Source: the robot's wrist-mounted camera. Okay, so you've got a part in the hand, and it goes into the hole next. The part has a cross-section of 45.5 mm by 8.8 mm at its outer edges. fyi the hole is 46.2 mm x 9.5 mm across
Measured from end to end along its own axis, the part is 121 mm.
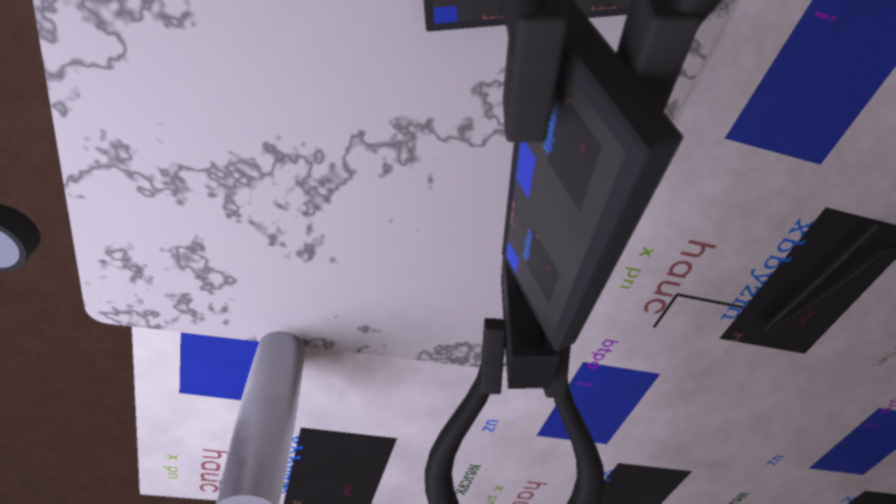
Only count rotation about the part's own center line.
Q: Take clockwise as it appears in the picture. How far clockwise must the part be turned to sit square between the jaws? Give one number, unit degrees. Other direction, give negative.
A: 23.8
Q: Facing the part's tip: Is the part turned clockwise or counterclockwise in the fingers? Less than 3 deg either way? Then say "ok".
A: clockwise
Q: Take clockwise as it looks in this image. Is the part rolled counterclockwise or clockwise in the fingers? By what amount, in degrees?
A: counterclockwise, 23.8 deg
